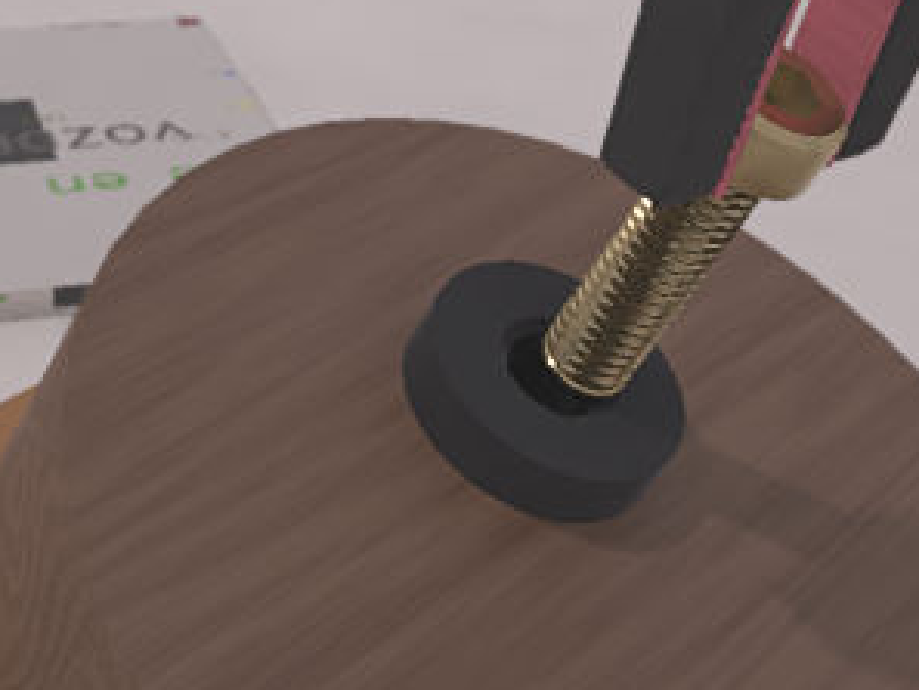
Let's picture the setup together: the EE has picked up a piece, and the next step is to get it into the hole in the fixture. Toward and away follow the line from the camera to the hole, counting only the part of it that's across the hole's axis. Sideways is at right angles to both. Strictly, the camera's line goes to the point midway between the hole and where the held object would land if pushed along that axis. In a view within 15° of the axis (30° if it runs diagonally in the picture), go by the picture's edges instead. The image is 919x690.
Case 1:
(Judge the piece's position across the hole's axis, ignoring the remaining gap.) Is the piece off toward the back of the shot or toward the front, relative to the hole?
Toward the back

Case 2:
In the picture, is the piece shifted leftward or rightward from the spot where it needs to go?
It's shifted rightward.

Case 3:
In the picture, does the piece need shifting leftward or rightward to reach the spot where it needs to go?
It needs shifting leftward.

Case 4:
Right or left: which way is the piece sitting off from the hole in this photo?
right
